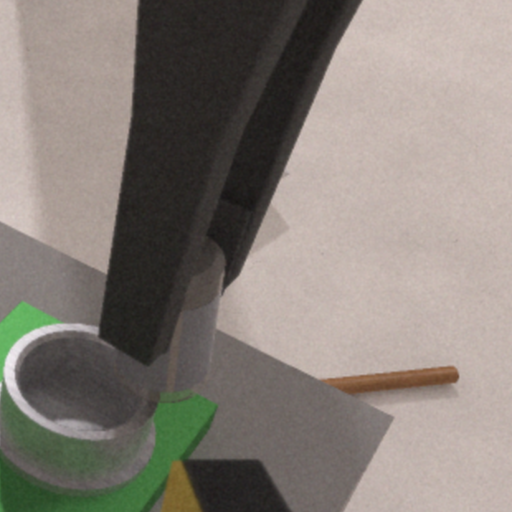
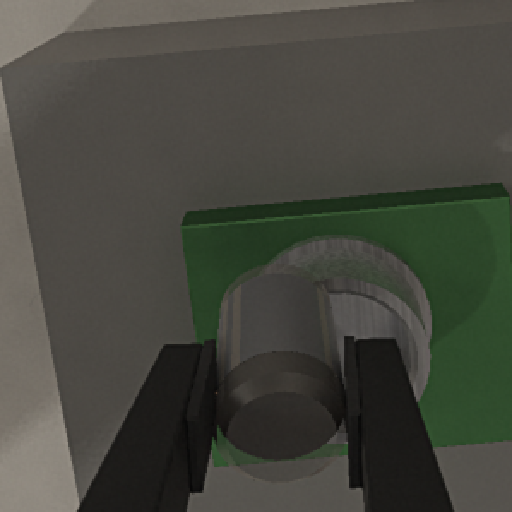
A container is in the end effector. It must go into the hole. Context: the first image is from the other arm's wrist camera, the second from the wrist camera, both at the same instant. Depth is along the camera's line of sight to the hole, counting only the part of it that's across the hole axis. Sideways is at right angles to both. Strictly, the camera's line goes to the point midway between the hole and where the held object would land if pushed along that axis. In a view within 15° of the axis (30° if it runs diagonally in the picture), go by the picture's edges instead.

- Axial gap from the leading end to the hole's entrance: 2.1 mm
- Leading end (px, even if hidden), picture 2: (275, 307)
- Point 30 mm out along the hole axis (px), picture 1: (104, 283)
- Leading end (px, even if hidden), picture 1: (160, 374)
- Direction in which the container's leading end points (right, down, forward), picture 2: [-0.09, -0.36, 0.93]
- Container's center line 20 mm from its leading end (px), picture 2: (278, 370)
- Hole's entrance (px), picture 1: (81, 378)
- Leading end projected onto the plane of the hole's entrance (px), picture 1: (158, 380)
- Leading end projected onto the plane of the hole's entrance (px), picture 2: (276, 302)
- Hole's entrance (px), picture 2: (339, 363)
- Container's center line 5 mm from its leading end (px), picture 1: (161, 359)
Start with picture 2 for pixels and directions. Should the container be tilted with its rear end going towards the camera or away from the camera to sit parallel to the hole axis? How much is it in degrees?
6 degrees towards
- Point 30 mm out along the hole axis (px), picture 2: (342, 454)
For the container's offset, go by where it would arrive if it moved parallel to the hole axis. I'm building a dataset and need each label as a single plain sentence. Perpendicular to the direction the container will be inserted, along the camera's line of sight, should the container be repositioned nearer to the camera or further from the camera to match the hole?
It should be repositioned further from the camera.
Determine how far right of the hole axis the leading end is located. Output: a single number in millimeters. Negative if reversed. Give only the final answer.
-12.1
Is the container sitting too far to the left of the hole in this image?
Yes
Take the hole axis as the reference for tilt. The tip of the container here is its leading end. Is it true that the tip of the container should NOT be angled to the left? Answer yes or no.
yes
